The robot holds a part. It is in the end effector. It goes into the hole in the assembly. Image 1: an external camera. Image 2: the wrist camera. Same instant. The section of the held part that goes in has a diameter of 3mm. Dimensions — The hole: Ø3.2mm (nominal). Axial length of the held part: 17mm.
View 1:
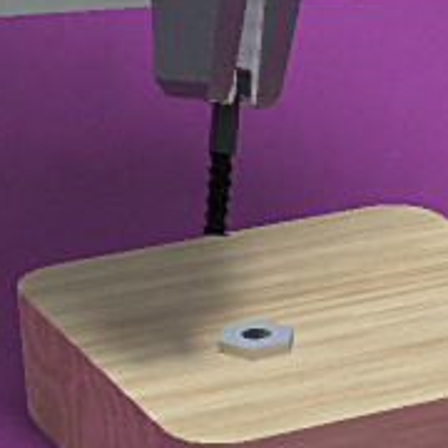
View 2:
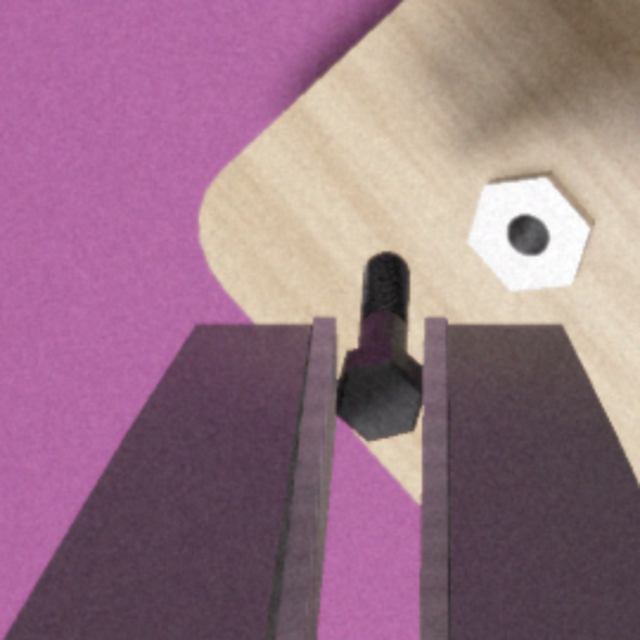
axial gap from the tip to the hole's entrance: 13 mm
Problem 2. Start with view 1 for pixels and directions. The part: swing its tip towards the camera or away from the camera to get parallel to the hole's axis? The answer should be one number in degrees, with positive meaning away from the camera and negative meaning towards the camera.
19
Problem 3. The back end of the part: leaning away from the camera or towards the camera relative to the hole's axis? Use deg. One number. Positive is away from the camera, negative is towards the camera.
19
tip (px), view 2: (386, 271)
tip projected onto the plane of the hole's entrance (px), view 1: (221, 349)
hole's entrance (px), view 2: (528, 235)
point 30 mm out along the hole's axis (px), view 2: (360, 436)
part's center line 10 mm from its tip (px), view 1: (223, 139)
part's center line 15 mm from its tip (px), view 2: (380, 383)
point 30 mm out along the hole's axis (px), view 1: (242, 63)
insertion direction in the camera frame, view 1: [0.01, 0.90, 0.44]
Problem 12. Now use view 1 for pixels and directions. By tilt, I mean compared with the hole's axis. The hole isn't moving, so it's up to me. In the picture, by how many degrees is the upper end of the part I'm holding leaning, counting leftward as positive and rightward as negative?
-8°
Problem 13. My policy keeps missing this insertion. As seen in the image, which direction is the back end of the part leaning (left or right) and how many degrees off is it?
Right, 8 degrees
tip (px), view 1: (214, 235)
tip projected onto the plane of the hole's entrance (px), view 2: (456, 198)
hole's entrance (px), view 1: (256, 333)
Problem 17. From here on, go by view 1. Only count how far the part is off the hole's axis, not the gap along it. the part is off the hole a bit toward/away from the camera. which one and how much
toward, 4 mm
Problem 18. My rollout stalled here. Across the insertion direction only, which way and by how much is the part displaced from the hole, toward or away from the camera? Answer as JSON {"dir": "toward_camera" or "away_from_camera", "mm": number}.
{"dir": "toward_camera", "mm": 4}
